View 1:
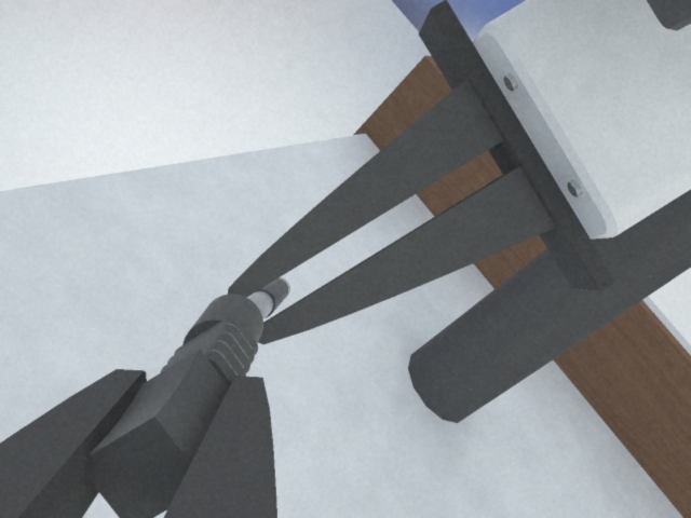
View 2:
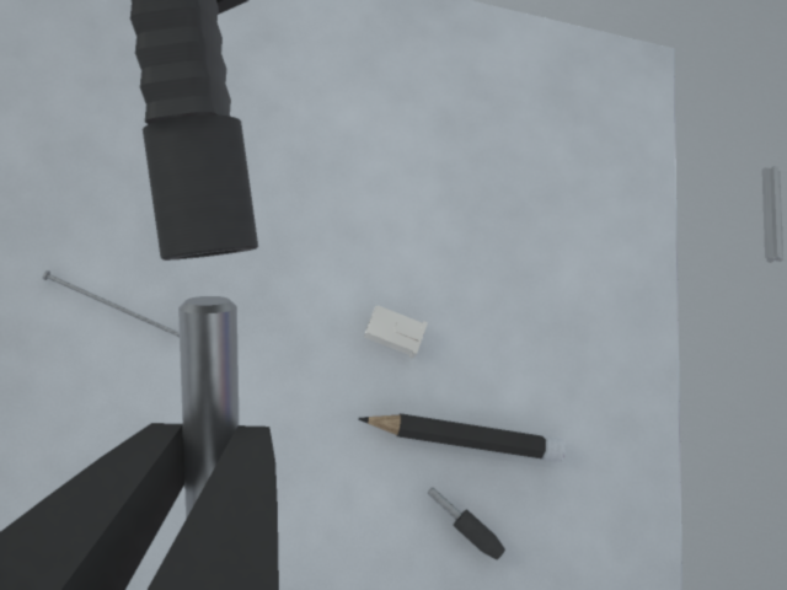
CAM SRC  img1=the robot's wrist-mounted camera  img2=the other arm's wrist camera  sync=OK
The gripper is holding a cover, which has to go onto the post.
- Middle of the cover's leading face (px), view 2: (210, 254)
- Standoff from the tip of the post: 7.7 mm
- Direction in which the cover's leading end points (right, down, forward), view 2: [0.13, 0.99, 0.03]
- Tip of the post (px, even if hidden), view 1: (235, 324)
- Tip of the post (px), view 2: (207, 300)
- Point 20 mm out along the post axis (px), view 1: (223, 334)
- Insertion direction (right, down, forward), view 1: [-0.03, -0.02, 1.00]

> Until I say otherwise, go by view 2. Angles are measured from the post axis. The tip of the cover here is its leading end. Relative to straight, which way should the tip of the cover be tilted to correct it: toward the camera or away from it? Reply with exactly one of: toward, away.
away
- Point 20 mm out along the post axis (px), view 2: (204, 173)
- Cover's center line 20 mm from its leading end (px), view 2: (192, 125)
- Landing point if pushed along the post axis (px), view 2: (211, 302)

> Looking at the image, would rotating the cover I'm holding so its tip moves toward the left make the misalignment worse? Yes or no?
No

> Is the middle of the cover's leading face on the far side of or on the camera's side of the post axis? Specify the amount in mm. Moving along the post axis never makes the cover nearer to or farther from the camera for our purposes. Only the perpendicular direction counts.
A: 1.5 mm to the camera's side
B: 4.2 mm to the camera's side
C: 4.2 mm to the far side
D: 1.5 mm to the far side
A

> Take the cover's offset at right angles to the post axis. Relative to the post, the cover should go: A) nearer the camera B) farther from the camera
B
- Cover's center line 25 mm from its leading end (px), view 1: (210, 361)
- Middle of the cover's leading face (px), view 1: (233, 322)
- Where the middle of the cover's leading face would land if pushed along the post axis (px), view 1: (237, 319)
